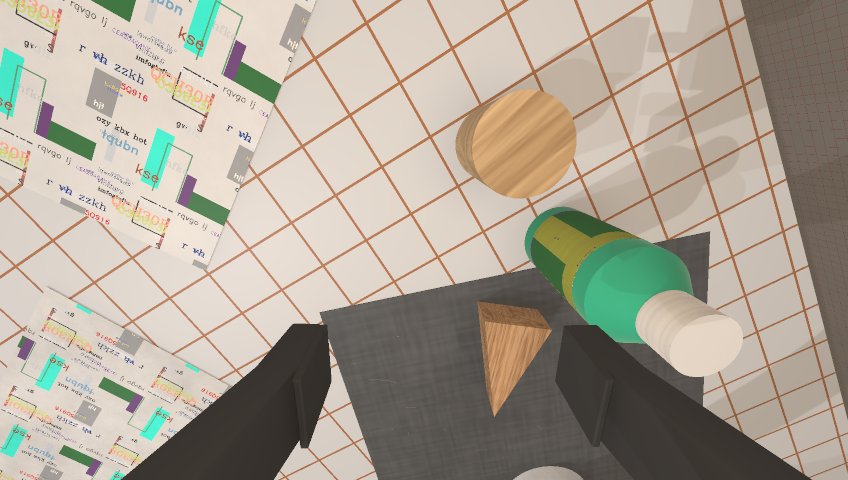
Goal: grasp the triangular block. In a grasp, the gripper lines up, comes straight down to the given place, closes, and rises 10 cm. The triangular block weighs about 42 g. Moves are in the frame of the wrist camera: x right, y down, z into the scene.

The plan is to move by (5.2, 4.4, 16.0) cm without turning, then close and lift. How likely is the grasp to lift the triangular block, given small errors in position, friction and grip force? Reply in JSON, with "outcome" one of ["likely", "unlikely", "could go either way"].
{"outcome": "likely"}
